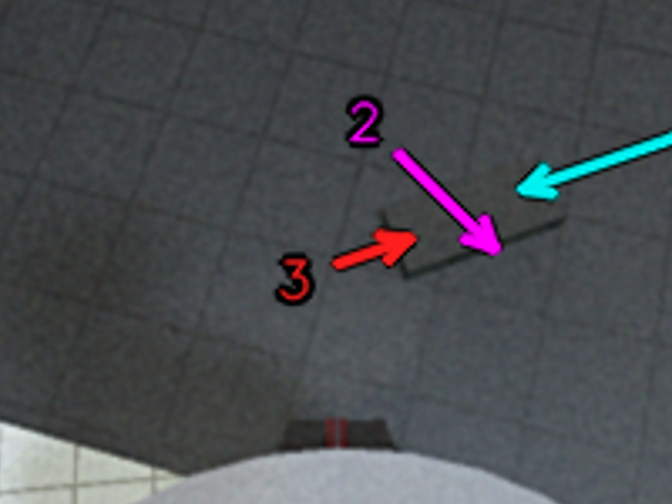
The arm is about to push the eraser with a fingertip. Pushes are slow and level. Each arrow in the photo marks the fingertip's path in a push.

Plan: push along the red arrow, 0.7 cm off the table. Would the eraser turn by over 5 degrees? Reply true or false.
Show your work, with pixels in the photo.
The push goes from [337, 263] to [409, 239].
In the photo, it goes mostly right.
The center of mass is at [473, 217].
The push's line passes through the center of mass.
Pushing right, through the center of mass, slides it with almost no turn.
Answer: false
